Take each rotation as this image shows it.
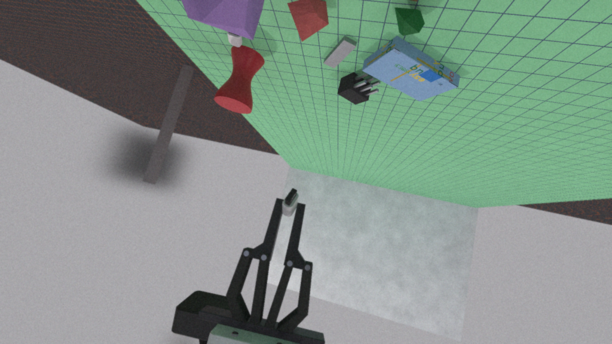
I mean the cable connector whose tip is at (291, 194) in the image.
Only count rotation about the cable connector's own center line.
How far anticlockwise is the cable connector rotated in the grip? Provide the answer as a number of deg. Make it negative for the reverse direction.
-16
